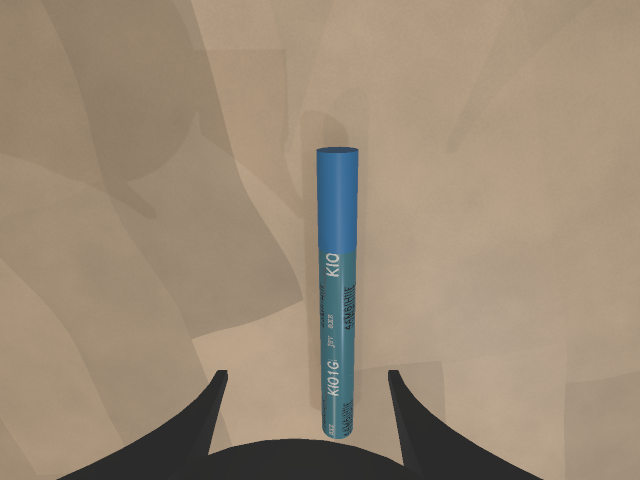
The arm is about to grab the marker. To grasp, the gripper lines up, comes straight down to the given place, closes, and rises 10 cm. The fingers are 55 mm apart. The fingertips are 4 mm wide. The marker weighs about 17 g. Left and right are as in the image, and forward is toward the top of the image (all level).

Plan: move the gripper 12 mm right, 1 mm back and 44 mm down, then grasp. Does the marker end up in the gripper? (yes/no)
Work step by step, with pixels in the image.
Open fingertips: (277, 308) and (399, 308)
Their height above the table: 8 mm
Way in: clear.
The fingers overlap it by 8 mm from their tips.
Width at the pads: 15 mm
Once gripped, the pads press on it head-on.
Weight: about 17 g
Center of mass: (337, 307), 1 mm horizontally from the middle of where it's gripped
The pads can hold that.
Answer: yes
